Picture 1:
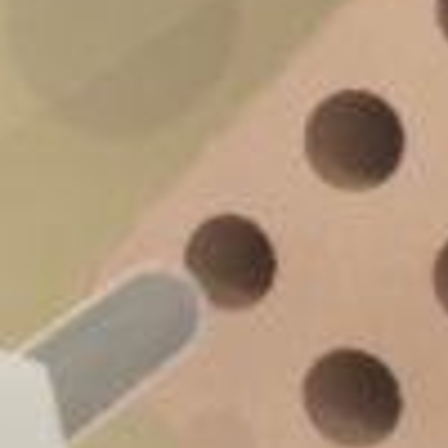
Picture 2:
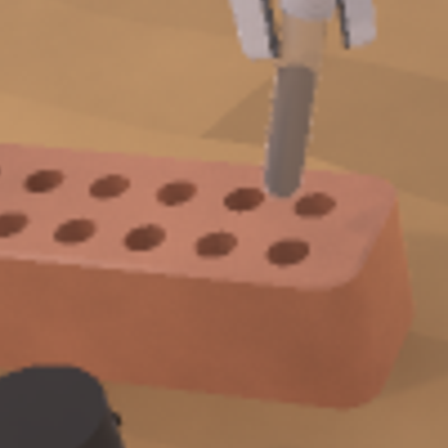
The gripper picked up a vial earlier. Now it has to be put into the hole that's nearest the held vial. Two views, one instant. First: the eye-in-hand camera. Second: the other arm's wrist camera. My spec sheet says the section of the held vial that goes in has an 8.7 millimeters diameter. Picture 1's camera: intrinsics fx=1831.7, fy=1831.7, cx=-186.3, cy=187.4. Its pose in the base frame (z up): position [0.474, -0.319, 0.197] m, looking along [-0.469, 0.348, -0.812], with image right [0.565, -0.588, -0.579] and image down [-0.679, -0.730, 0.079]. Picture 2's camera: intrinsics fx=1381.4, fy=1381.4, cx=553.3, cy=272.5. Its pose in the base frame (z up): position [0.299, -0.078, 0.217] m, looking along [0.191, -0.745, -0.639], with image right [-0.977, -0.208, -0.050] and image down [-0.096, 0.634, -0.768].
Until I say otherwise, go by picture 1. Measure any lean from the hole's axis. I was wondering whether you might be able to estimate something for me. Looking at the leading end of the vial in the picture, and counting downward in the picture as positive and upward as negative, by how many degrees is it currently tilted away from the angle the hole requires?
-12.5°

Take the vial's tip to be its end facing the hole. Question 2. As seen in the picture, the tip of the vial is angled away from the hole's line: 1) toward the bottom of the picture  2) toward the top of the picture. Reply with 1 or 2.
2

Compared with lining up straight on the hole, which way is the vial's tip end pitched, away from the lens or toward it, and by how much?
Toward the lens, 10.9°

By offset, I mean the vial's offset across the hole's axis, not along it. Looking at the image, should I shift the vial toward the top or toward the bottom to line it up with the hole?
Shift it toward the top of the image.

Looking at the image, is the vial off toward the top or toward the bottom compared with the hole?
It's off toward the bottom of the image.

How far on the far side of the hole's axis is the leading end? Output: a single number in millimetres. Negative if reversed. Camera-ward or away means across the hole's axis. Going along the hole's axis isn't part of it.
-0.7
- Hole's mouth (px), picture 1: [229, 262]
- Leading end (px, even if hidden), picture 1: [182, 294]
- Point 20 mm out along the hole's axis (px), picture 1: [136, 289]
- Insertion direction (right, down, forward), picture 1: [0.58, -0.08, 0.81]
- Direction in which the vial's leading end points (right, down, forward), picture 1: [0.64, -0.33, 0.70]
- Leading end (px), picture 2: [280, 197]
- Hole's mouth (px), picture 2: [288, 252]
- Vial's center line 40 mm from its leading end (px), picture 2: [304, 26]
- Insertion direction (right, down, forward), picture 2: [0.05, 0.77, 0.64]
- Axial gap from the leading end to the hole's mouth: 13.3 mm
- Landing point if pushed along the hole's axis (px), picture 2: [291, 247]
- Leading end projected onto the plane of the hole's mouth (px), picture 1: [241, 276]

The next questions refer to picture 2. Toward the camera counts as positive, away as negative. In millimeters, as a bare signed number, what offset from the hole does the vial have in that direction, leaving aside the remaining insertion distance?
-1.4

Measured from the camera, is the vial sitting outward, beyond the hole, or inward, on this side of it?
Outward
